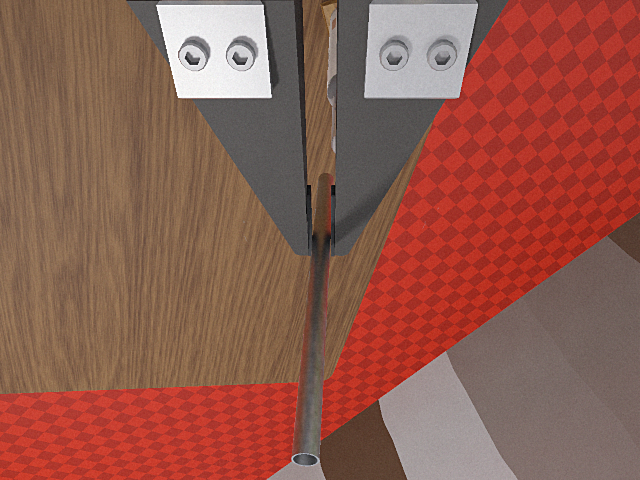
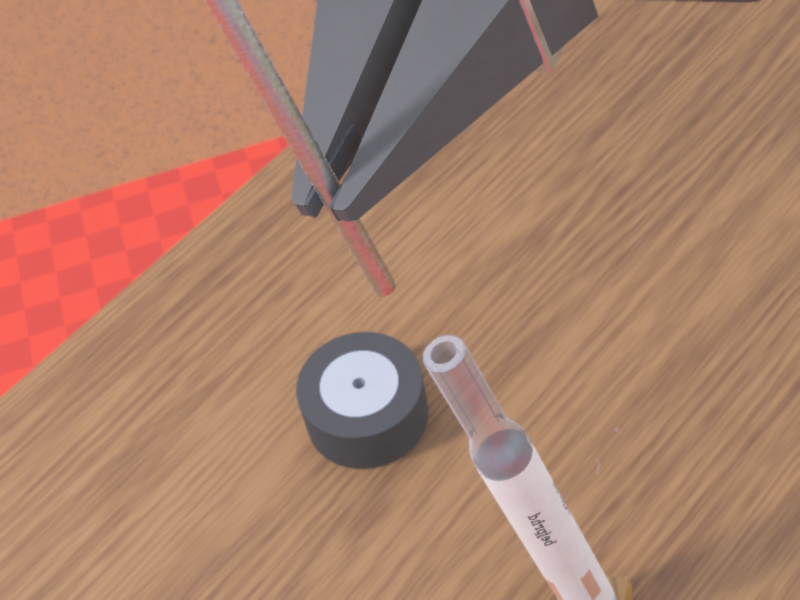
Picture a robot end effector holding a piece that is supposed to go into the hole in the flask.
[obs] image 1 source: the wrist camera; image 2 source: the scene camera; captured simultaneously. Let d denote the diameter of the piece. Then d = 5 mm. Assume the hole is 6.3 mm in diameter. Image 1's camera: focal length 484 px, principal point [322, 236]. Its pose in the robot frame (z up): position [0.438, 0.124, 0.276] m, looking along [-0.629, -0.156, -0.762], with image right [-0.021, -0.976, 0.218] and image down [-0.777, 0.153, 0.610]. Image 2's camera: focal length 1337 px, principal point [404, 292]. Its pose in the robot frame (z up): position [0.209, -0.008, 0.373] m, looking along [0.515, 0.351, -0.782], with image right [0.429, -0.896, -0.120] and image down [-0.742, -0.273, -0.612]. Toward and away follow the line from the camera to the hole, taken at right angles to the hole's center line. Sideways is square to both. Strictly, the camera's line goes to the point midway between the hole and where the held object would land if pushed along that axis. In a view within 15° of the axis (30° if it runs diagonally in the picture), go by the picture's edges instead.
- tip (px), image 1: [325, 179]
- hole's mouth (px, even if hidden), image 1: [345, 145]
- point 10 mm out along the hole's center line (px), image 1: [346, 161]
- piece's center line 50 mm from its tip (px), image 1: [317, 297]
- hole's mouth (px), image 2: [443, 352]
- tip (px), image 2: [385, 288]
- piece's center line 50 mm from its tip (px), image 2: [287, 117]
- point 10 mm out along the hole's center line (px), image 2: [427, 325]
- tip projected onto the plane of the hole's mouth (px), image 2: [420, 345]
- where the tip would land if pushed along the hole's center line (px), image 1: [327, 143]
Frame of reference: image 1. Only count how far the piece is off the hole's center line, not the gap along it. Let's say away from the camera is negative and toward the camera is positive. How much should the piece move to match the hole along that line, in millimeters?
-0.7 mm
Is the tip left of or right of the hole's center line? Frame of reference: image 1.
left
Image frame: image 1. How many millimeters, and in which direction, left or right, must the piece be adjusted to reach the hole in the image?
6.5 mm, right
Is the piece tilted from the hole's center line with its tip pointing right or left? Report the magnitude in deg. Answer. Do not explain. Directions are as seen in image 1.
right, 1 deg
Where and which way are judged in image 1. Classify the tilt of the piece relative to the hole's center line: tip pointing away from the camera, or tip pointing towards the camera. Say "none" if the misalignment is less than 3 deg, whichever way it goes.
none
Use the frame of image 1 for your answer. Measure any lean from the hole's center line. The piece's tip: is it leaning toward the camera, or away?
away
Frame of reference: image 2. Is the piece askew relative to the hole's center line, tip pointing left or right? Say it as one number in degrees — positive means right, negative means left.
-1
